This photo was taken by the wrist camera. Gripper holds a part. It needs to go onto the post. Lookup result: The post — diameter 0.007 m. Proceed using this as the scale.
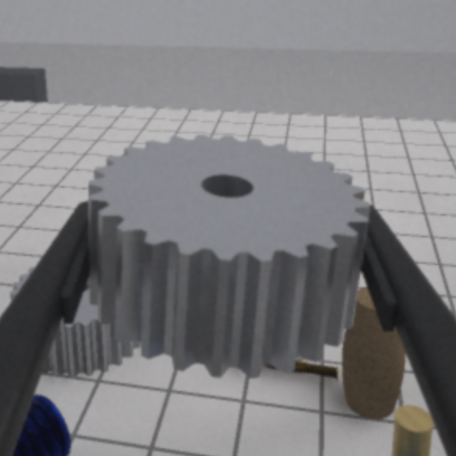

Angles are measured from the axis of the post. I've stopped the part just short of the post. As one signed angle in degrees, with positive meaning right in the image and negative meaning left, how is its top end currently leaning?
4.0°

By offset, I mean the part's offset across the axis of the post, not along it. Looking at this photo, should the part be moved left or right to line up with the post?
It should be moved right.
